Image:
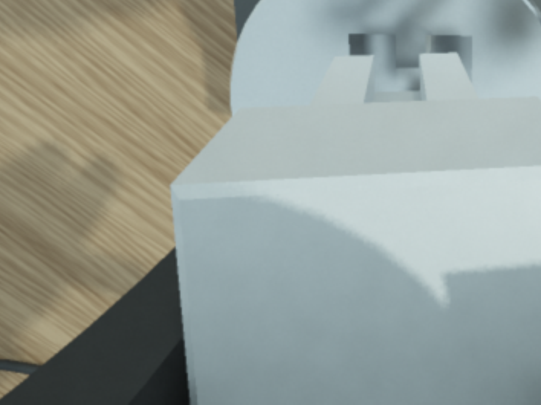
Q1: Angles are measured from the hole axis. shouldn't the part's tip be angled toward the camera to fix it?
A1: yes
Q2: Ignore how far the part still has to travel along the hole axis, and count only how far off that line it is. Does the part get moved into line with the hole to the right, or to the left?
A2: right
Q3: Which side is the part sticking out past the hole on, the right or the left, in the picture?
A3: left
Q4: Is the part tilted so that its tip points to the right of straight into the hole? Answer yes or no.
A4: no
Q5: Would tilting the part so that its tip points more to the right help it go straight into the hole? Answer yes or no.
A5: yes
